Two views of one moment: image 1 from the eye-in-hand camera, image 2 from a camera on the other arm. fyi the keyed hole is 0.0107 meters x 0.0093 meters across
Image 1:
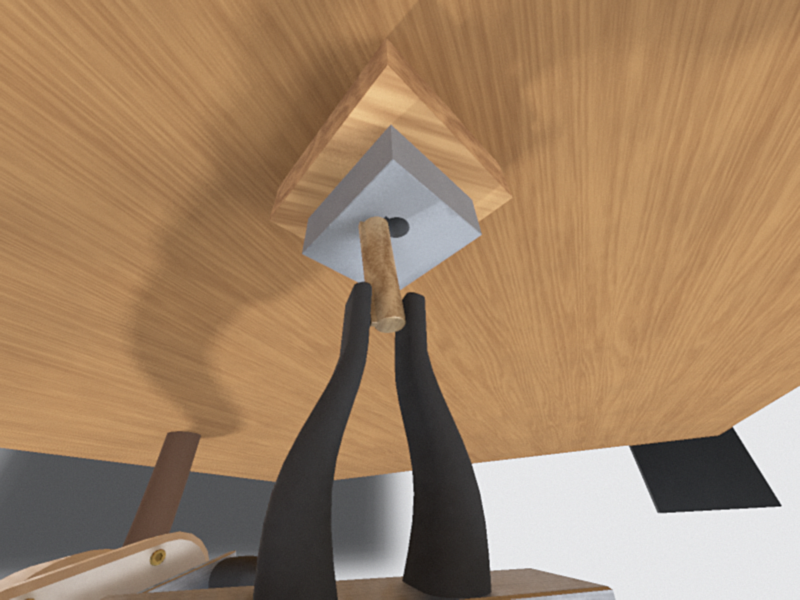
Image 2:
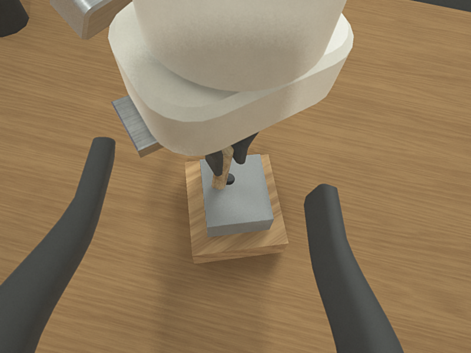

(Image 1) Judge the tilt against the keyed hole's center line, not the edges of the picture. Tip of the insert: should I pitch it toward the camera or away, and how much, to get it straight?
Away, 2°
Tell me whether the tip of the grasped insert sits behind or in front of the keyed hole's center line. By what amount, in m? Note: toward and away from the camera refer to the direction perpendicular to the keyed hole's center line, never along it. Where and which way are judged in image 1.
in front, 0.0015 m
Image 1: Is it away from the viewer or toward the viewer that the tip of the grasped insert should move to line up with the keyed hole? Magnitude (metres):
away, 0.0015 m
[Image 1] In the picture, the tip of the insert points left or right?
left
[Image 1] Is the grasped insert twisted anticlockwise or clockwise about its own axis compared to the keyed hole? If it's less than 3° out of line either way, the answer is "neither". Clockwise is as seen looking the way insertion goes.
anticlockwise
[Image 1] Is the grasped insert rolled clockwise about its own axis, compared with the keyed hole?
no
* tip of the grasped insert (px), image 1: (375, 225)
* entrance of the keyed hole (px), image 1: (396, 227)
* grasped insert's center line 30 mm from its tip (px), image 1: (386, 299)
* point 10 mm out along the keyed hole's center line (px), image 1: (397, 248)
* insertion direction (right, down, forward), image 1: [-0.04, -0.81, 0.58]
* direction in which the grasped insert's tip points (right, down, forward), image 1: [-0.15, -0.82, 0.55]
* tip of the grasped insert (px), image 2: (219, 184)
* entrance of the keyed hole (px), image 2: (228, 179)
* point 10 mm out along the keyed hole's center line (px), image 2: (228, 171)
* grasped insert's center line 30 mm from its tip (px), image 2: (224, 158)
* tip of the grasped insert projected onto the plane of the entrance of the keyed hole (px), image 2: (219, 184)
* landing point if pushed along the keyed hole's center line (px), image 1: (375, 224)
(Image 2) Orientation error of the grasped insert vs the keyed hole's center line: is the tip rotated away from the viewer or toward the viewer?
toward
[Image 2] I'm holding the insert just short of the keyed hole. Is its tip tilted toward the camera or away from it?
Toward the camera.
